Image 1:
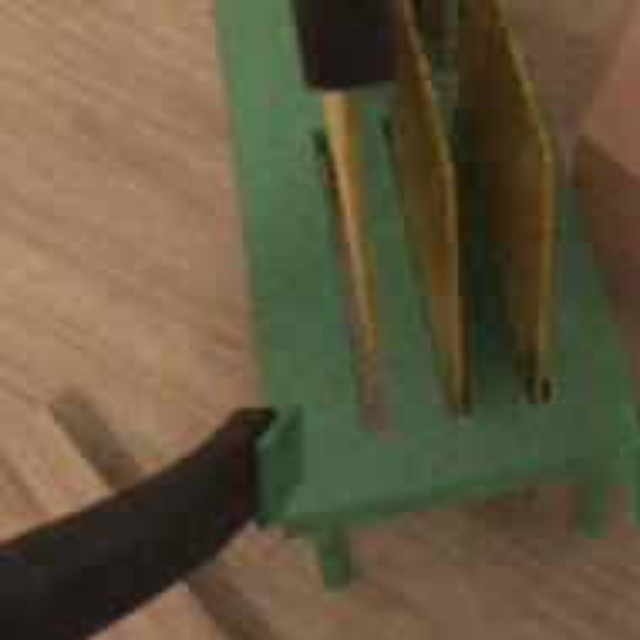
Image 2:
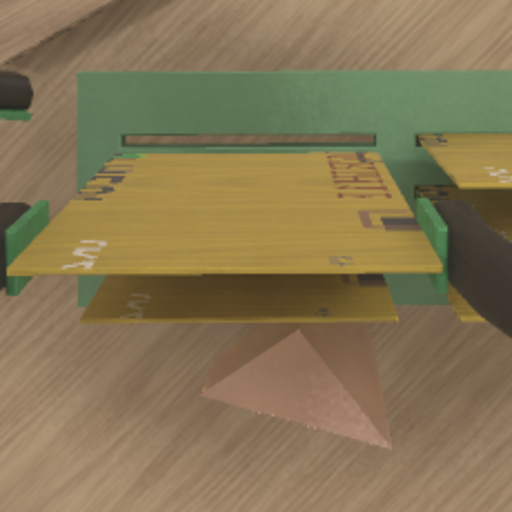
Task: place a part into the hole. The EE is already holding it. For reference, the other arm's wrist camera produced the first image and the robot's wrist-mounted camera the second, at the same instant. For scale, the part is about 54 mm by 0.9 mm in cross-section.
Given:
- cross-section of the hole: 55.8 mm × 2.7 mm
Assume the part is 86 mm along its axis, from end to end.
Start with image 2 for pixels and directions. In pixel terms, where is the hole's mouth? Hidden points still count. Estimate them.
(248, 141)

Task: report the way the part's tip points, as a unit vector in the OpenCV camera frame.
[-0.01, -0.02, 1.00]

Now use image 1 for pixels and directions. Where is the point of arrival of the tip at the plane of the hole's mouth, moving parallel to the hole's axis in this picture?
(354, 267)

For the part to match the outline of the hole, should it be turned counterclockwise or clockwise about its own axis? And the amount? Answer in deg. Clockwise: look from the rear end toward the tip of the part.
0.0°

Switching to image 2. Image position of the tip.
(246, 155)

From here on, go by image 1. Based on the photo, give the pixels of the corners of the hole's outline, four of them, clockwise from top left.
(314, 130), (330, 128), (388, 429), (369, 433)

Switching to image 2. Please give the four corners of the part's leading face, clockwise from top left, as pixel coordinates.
(121, 153), (370, 152), (370, 156), (121, 158)

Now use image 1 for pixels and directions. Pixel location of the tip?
(346, 211)

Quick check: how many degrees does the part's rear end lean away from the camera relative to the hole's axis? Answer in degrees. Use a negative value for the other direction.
0.3

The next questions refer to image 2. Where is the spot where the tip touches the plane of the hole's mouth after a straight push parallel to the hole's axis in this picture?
(248, 145)

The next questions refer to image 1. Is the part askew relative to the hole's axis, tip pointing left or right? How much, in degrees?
left, 0.3°

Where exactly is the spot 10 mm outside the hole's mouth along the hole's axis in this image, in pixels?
(342, 228)

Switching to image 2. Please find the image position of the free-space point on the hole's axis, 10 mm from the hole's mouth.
(247, 148)

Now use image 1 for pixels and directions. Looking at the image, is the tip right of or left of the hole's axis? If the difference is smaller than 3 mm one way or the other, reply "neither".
neither

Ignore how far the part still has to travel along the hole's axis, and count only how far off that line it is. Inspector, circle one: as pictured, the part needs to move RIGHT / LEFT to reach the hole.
Left

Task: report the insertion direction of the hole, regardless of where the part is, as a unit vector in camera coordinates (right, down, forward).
[-0.02, 0.64, 0.77]

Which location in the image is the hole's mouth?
(348, 267)

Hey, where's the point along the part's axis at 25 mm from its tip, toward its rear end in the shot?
(331, 93)

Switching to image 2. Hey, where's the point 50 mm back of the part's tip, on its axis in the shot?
(236, 208)
